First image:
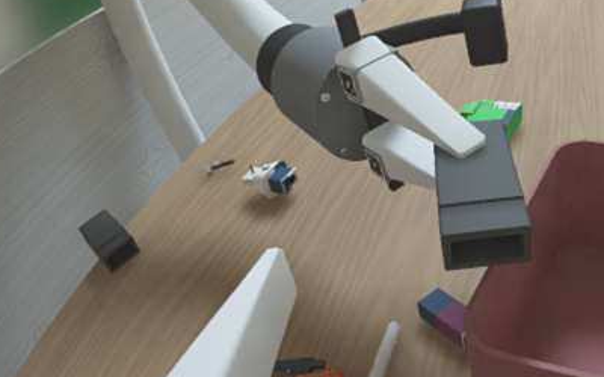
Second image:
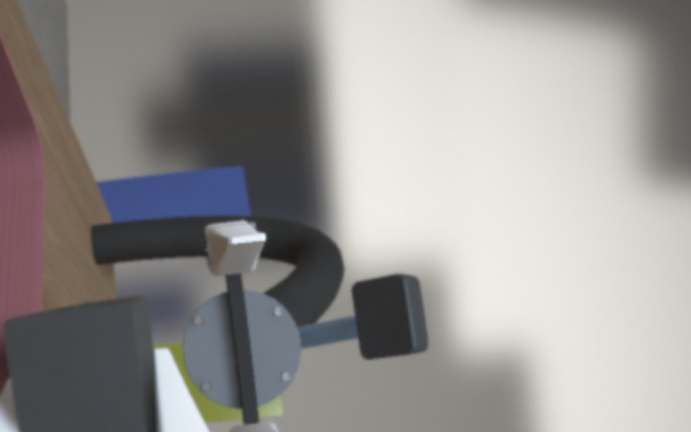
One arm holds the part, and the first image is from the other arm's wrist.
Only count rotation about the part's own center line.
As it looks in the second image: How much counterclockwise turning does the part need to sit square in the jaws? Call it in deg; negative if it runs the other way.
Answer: -6
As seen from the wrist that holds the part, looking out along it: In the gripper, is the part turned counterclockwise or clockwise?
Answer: counterclockwise
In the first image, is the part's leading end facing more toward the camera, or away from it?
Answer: toward
